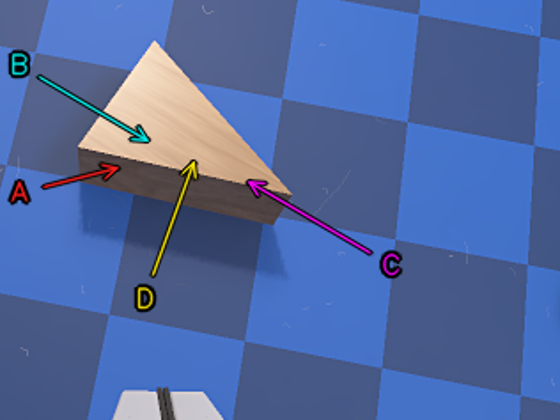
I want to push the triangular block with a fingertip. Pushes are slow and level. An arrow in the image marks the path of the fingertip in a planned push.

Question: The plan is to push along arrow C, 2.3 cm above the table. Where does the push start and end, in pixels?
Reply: From (370, 252) to (249, 182)

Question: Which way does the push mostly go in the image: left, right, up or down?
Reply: left

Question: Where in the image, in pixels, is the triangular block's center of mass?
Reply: (170, 145)

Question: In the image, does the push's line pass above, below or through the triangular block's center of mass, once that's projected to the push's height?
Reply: Through it

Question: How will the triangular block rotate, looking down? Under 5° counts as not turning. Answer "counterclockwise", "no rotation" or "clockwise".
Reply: no rotation
